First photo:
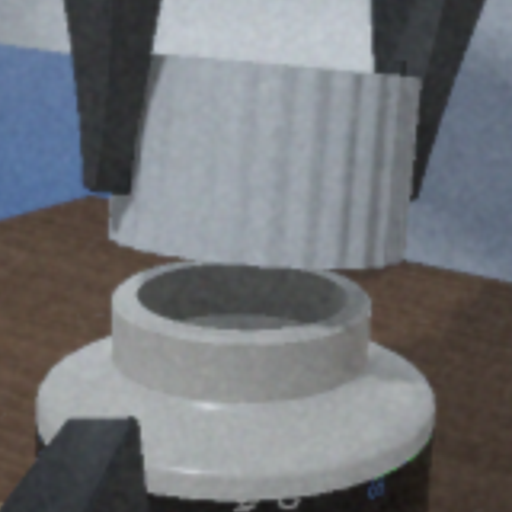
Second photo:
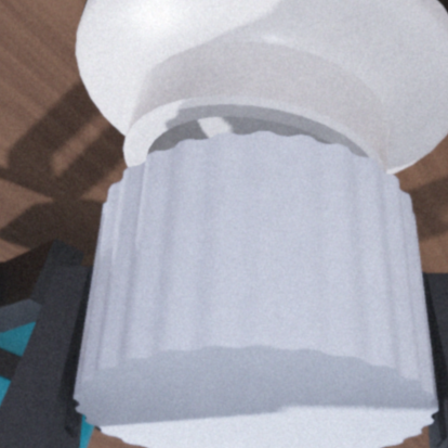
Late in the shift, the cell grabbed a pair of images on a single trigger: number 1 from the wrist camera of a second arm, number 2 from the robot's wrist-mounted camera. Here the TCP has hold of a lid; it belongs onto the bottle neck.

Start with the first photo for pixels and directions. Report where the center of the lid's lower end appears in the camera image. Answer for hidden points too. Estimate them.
(258, 244)

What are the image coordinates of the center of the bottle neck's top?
(243, 294)

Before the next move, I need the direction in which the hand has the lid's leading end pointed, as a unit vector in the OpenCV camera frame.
[-0.09, 0.99, 0.05]

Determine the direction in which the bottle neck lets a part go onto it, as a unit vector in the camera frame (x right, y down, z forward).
[-0.06, 0.98, 0.21]

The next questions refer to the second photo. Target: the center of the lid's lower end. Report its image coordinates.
(257, 230)

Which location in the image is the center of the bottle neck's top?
(252, 179)

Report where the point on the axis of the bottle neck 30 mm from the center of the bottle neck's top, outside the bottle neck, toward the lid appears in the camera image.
(224, 361)

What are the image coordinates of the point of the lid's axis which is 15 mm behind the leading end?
(255, 317)

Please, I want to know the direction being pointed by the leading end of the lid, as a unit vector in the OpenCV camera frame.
[0.03, -0.84, 0.54]

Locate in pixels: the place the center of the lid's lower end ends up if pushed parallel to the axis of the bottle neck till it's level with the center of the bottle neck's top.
(264, 183)

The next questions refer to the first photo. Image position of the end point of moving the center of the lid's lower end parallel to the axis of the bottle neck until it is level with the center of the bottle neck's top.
(256, 294)

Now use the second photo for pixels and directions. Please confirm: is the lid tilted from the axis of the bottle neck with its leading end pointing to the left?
yes

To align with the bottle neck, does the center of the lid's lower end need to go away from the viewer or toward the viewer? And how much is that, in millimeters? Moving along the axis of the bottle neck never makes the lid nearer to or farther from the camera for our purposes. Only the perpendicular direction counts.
toward, 0.8 mm

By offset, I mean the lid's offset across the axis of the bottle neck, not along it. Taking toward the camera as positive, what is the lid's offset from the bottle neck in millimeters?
-0.8 mm

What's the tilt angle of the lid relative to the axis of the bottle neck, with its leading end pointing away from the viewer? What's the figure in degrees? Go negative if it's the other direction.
7
